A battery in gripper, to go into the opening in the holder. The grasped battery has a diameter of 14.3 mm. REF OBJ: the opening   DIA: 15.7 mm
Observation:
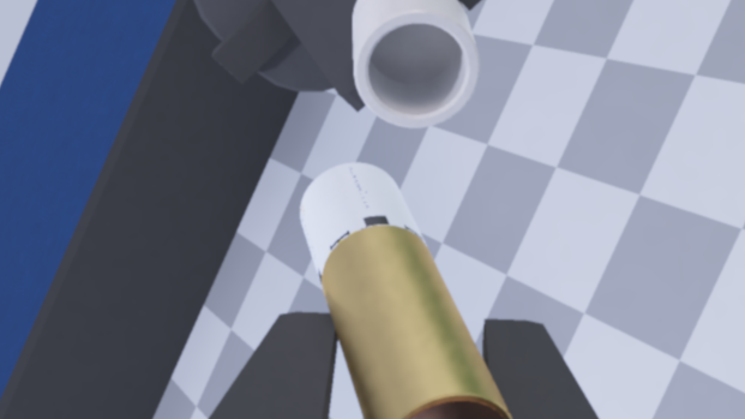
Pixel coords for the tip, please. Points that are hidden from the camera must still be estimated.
(350, 207)

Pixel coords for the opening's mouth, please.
(417, 71)

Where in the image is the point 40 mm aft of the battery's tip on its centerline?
(423, 388)

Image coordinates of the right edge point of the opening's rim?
(466, 66)

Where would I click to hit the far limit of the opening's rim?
(420, 116)

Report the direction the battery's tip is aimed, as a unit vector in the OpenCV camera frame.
[-0.21, -0.51, 0.83]

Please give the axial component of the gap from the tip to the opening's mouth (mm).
29.2 mm

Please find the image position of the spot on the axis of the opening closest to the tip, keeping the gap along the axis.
(431, 154)

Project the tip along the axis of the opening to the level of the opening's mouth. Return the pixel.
(348, 118)

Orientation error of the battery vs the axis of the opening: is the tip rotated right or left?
Left

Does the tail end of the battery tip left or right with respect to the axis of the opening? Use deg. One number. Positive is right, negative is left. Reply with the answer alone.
11

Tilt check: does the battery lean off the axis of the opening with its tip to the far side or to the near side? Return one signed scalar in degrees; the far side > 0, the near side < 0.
-1

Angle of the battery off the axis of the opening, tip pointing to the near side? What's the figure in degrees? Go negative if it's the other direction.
1

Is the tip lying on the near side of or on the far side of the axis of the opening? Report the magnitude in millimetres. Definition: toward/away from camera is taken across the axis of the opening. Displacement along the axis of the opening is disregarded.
Far side, 7.0 mm

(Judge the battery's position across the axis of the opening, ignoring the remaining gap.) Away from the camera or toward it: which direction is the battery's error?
Away from the camera.
